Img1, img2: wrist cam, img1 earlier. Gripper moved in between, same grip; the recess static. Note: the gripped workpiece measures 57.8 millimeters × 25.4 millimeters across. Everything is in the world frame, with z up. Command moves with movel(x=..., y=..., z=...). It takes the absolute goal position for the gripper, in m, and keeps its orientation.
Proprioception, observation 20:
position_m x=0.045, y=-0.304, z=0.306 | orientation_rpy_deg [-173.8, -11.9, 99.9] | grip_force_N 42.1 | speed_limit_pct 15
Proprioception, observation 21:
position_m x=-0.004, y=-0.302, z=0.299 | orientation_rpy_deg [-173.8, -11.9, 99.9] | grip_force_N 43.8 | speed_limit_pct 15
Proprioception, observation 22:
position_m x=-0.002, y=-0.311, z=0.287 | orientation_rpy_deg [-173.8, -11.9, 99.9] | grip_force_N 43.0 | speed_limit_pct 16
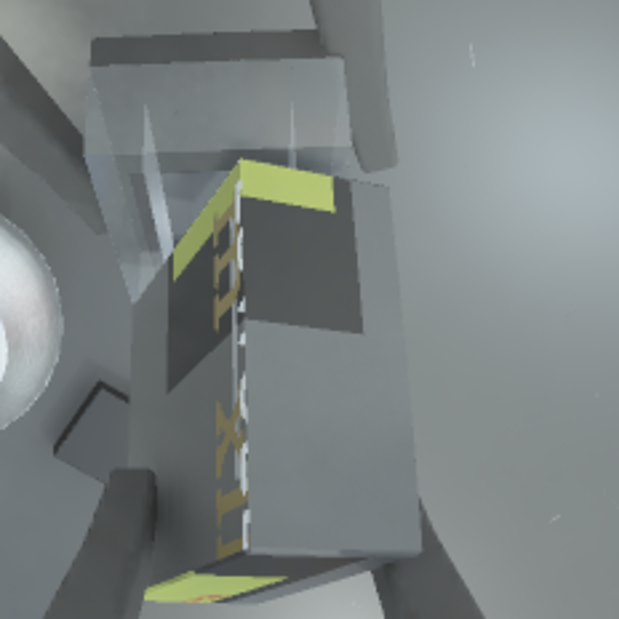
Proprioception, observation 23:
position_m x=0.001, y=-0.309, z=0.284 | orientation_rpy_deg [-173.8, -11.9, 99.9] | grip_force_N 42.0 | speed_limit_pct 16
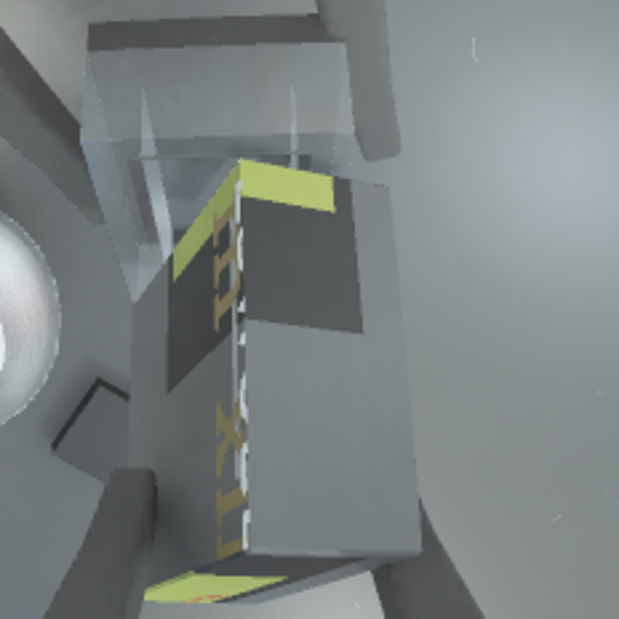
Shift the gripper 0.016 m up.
movel(x=0.001, y=-0.309, z=0.300)
